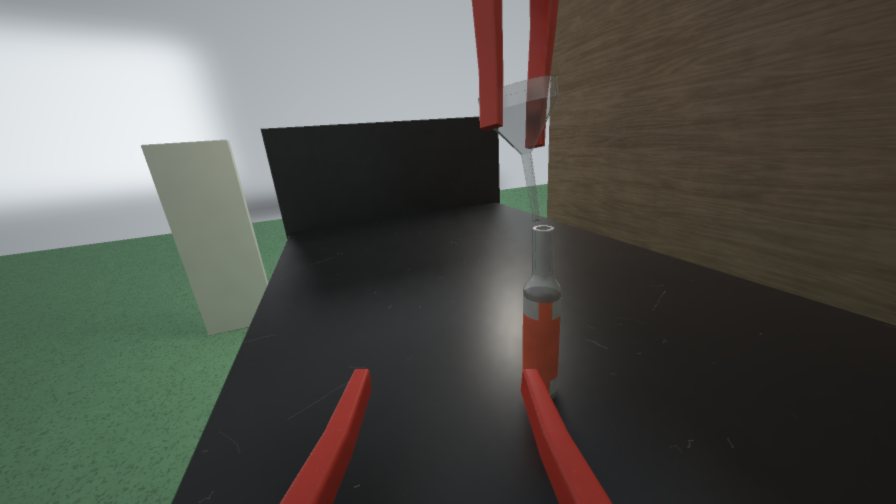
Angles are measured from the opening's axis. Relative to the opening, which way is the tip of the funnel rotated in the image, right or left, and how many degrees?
Right, 9 degrees
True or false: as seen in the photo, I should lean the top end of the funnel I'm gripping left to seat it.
False
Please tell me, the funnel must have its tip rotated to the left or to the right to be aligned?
To the left.
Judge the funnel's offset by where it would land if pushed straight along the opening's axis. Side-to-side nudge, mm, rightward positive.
4.1 mm
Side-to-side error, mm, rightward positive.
-4.1 mm
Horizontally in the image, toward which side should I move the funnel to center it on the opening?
The right.
